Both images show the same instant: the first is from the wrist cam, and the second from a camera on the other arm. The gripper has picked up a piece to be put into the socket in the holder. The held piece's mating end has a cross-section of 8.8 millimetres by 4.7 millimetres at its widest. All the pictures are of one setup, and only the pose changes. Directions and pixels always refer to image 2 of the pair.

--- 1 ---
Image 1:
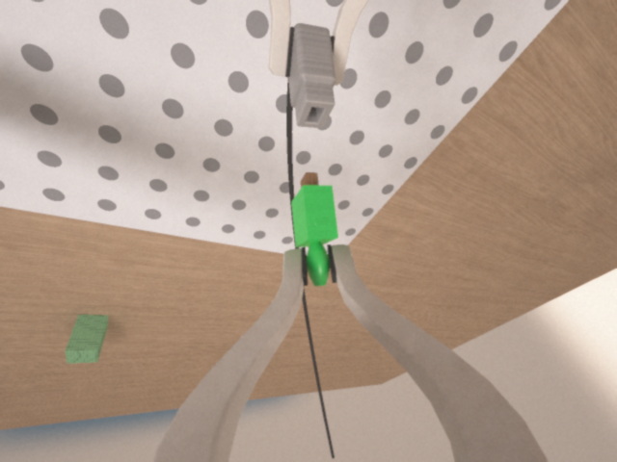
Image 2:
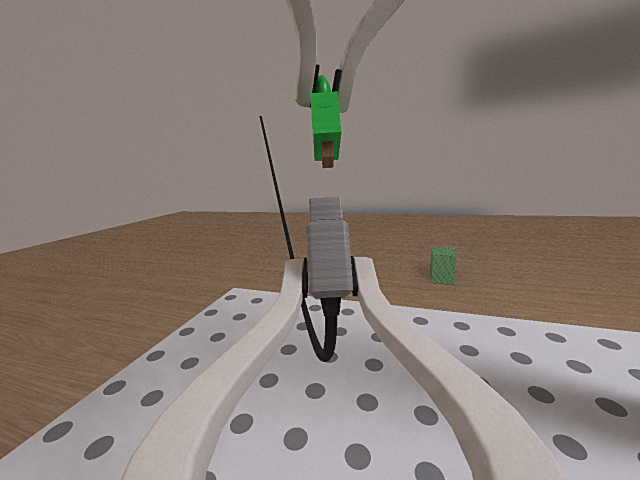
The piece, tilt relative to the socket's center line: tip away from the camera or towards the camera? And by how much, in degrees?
towards, 2°
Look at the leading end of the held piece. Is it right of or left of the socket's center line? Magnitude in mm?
right, 2.3 mm
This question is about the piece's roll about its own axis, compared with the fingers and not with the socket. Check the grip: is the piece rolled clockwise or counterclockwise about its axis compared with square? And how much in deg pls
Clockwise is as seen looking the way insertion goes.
clockwise, 17°
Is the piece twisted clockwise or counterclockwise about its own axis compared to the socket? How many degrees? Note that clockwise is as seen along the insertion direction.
0°
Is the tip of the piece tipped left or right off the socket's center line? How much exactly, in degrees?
right, 1°
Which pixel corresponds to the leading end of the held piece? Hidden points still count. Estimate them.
(328, 162)
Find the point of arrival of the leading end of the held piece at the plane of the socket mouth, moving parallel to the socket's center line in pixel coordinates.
(331, 211)

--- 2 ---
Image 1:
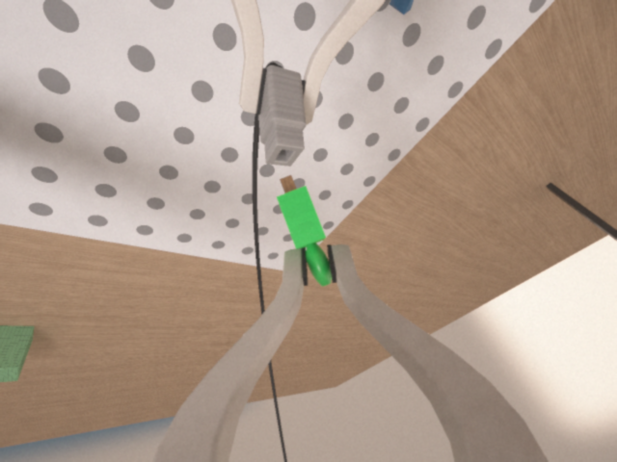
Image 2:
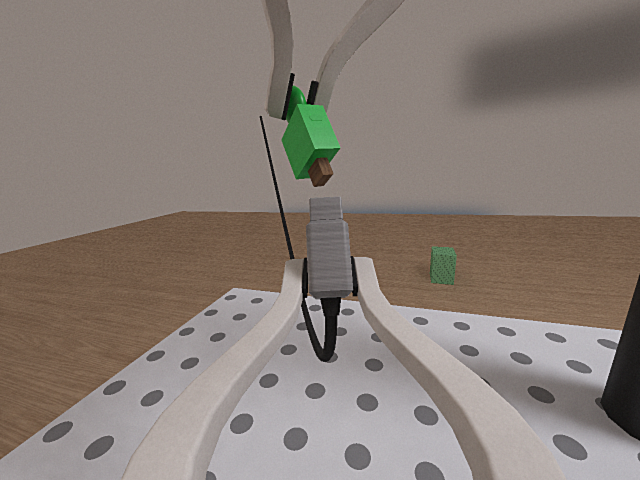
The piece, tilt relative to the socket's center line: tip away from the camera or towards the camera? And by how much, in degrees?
away, 1°
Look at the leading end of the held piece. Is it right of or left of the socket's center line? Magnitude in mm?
0.0 mm
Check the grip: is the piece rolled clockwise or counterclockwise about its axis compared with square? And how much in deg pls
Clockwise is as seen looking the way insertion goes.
clockwise, 1°
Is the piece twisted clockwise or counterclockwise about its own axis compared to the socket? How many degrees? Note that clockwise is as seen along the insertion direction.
counterclockwise, 26°
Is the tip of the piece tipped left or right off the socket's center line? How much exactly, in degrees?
right, 17°
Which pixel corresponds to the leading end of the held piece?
(323, 180)
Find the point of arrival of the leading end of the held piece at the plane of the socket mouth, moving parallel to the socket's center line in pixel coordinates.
(325, 204)

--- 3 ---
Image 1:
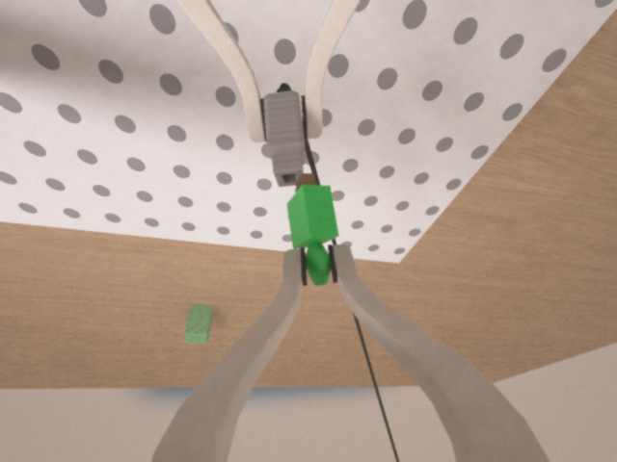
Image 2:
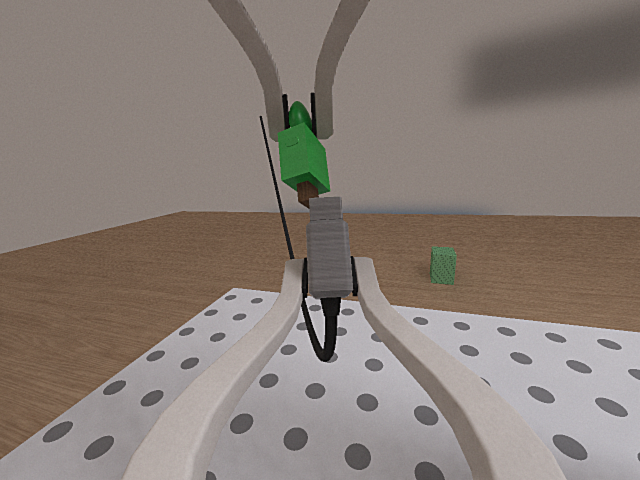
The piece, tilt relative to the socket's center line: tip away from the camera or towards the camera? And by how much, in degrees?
0°
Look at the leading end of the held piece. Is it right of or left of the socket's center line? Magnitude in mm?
left, 5.8 mm
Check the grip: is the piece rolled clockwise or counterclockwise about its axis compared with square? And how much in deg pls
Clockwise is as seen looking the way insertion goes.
clockwise, 24°
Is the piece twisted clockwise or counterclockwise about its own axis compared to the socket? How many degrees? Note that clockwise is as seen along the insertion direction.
clockwise, 24°
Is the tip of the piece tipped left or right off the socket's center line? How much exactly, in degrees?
right, 3°
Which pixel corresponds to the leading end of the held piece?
(309, 204)
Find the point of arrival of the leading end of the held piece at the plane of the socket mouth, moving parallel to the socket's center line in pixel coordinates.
(309, 205)

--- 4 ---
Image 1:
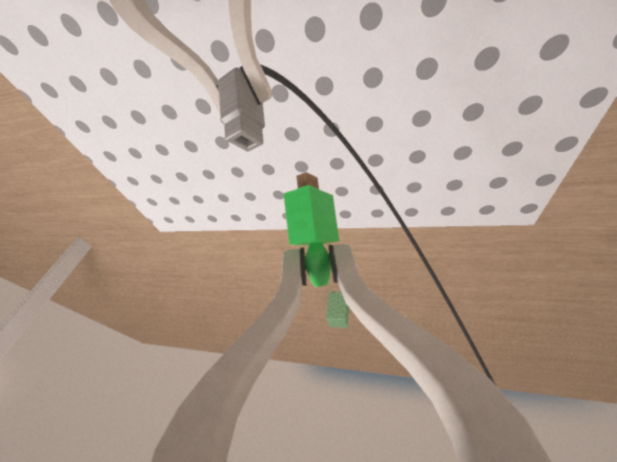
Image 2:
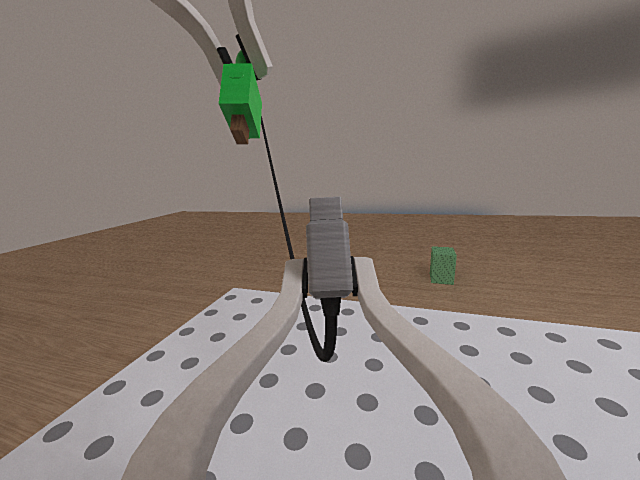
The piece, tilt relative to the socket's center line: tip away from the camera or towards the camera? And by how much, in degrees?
towards, 4°
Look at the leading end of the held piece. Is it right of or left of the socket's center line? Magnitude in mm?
left, 31.9 mm
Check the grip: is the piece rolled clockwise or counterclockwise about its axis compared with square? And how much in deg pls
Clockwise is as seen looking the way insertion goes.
counterclockwise, 29°
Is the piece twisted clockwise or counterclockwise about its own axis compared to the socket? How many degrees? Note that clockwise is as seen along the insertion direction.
0°
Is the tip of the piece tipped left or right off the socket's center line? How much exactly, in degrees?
left, 3°
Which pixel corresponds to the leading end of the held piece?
(239, 137)
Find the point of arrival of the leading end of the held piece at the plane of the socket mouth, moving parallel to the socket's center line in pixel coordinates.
(238, 208)
